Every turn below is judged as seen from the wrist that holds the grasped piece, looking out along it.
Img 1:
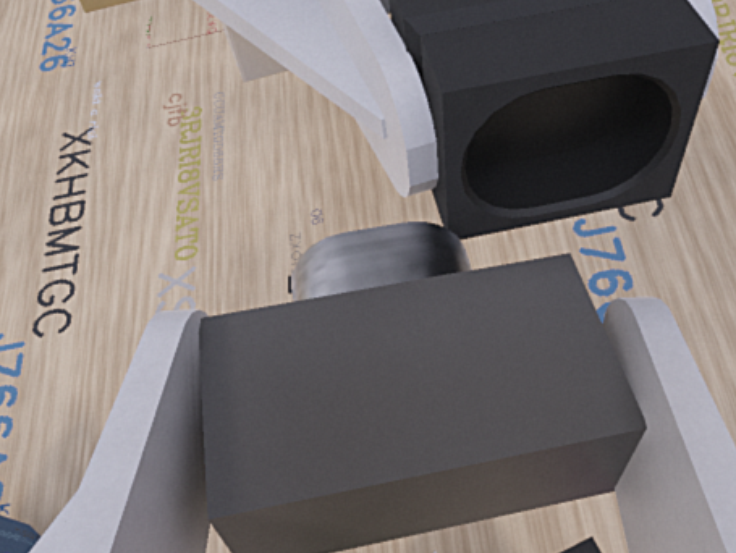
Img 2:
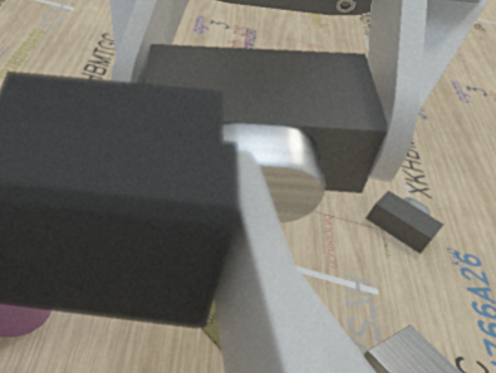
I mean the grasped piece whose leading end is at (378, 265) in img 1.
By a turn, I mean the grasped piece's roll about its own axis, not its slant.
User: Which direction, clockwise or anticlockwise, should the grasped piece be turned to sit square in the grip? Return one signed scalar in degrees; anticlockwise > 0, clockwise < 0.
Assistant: -0.5
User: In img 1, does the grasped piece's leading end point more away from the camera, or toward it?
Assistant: Away
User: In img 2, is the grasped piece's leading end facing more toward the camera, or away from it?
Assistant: Toward
